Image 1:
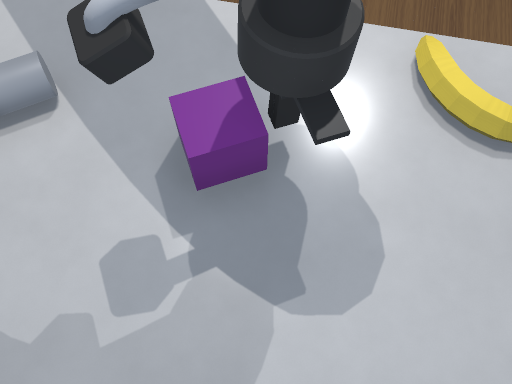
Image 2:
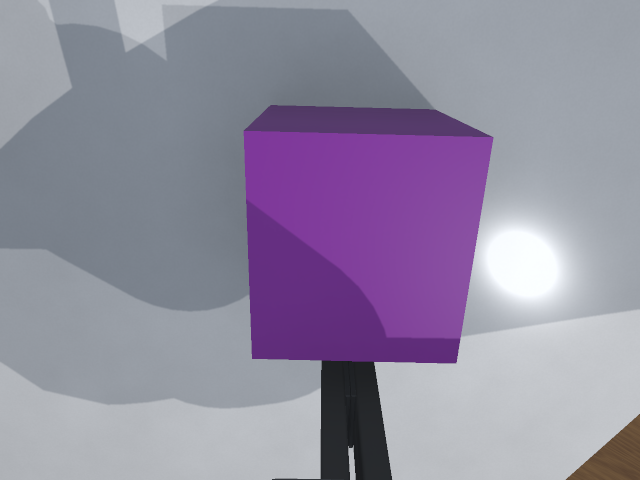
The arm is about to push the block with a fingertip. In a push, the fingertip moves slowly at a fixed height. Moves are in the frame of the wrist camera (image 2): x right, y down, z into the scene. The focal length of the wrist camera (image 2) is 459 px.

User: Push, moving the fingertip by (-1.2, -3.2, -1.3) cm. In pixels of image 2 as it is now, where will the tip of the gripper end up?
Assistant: (308, 272)

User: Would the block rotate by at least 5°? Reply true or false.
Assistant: true

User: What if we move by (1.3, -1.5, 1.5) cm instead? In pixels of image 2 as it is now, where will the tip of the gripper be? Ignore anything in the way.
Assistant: (377, 312)

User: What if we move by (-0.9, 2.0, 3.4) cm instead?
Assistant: (320, 388)

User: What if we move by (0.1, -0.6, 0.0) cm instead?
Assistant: (346, 344)

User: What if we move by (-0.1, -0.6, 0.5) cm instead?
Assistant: (342, 340)
